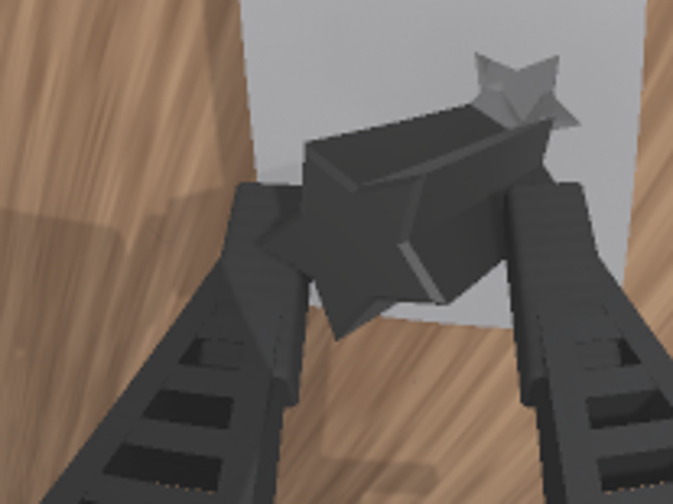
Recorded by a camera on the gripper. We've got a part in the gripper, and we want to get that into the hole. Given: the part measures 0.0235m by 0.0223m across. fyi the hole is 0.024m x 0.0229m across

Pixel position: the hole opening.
[516, 104]

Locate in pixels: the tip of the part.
[504, 167]

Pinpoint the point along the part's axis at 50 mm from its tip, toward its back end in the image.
[357, 241]

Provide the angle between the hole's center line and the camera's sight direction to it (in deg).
27°

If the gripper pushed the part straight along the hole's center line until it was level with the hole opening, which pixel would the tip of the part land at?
[513, 125]

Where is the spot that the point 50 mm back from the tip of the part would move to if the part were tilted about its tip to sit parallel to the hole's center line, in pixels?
[454, 384]

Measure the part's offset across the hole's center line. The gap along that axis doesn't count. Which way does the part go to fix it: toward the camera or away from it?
Toward the camera, 4.3 mm.

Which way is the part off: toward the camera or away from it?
Away from the camera, 4.3 mm.

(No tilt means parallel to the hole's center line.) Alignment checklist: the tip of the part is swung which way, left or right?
right

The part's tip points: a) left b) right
b

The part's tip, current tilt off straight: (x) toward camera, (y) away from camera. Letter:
y

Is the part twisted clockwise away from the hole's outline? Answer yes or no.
Yes

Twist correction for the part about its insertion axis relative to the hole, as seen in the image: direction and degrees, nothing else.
counterclockwise 3°

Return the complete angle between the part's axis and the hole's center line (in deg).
24°

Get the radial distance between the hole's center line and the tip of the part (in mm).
4.4 mm
